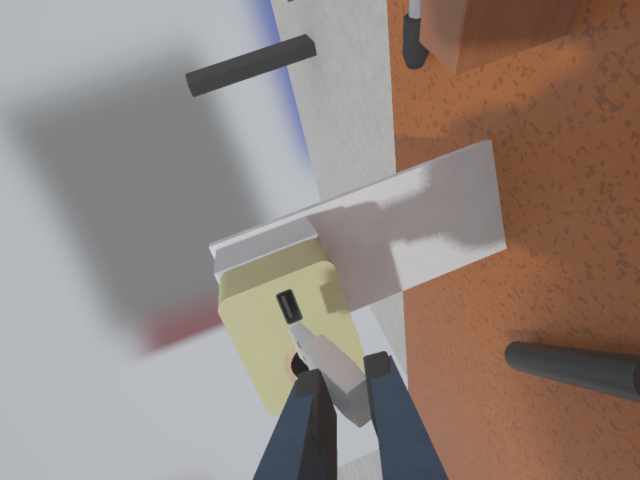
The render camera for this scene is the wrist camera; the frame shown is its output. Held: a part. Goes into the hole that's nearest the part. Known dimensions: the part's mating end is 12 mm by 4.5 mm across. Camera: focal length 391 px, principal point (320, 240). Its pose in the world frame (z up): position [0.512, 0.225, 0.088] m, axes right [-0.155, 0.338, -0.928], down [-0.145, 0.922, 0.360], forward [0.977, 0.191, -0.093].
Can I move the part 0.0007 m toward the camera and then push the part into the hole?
Not yet. Tilt the part's rear end 17° left, pivoting on its leading end. Then make that move, and guide it straight in.
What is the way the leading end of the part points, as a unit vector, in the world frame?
[0.93, -0.23, 0.29]
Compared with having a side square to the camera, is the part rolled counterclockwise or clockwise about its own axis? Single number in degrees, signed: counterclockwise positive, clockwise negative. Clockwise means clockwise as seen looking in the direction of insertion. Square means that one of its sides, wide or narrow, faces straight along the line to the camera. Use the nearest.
-18
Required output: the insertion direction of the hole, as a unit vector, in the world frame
[0.98, -0.20, 0.00]
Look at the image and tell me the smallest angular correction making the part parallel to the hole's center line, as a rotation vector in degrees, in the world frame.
[3, 17, 3]
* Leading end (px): (299, 339)
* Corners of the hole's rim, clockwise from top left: (277, 295), (290, 290), (301, 318), (288, 323)
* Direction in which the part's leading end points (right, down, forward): [-0.49, -0.24, 0.84]
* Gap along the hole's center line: 0.0200 m
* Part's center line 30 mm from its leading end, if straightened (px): (320, 408)
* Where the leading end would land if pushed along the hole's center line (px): (290, 308)
